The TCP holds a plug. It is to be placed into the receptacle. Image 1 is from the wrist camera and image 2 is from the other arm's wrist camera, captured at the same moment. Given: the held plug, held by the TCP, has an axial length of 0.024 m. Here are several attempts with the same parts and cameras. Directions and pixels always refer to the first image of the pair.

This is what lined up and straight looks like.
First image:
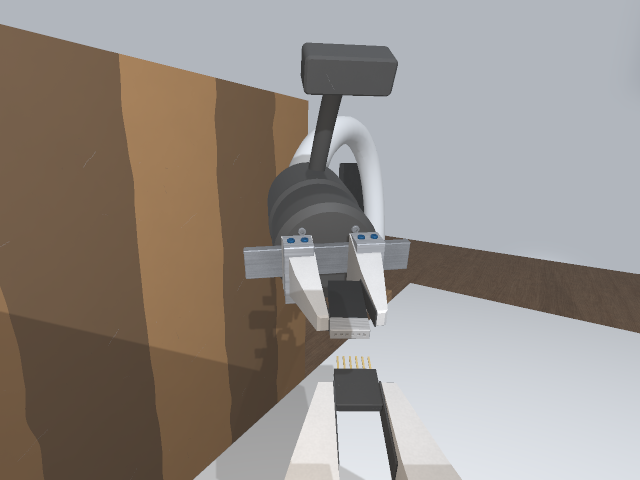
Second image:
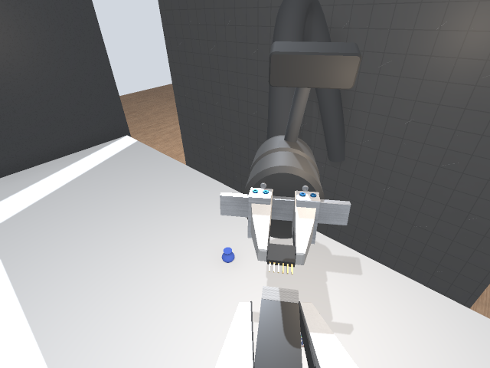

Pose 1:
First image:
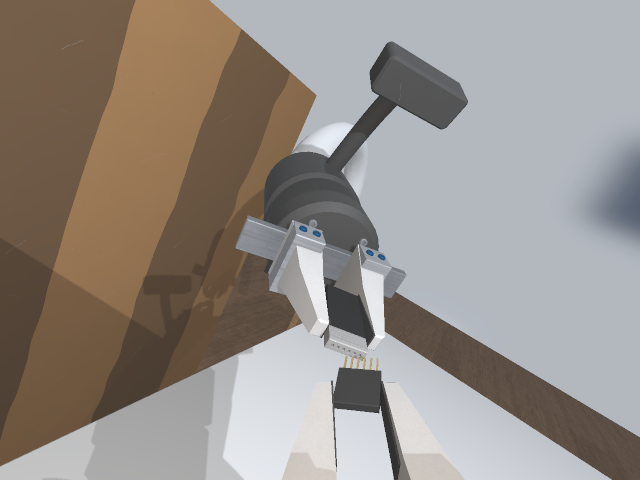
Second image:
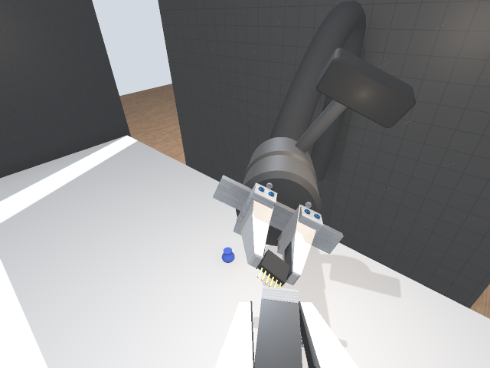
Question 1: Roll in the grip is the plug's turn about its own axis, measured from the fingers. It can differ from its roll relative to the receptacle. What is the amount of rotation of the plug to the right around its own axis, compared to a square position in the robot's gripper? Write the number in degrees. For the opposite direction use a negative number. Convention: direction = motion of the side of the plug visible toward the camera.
-6
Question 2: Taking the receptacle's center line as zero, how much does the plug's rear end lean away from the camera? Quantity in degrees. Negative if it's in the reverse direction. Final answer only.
-2
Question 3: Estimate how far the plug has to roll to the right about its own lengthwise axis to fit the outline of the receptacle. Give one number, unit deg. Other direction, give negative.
31
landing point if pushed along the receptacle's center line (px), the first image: (361, 353)
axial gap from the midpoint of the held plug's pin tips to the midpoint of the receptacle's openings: 2 mm

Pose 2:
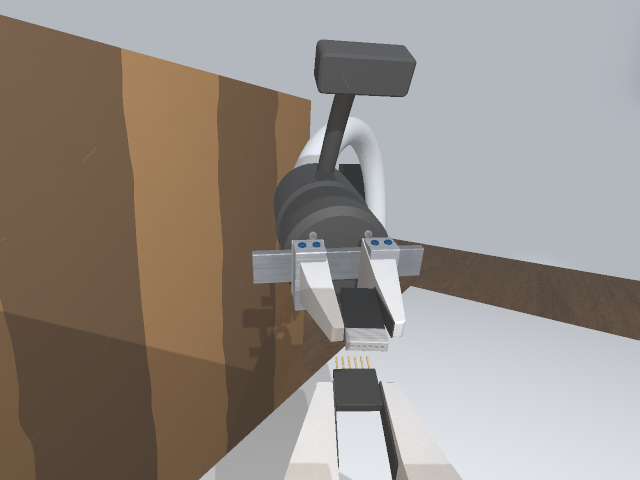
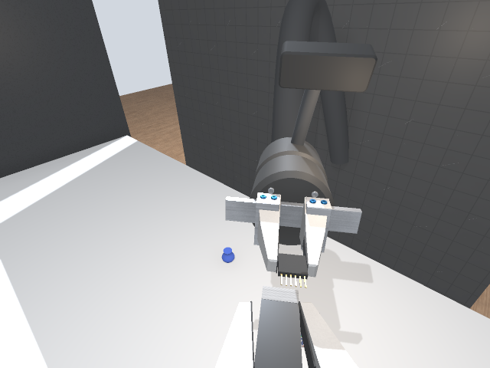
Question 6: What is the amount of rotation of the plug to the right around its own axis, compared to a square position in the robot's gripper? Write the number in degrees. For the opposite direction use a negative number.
0
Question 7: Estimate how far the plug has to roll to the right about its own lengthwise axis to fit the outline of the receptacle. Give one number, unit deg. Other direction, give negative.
1
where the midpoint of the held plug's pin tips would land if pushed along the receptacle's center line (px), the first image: (350, 347)
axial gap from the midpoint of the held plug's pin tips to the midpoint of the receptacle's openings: 5 mm
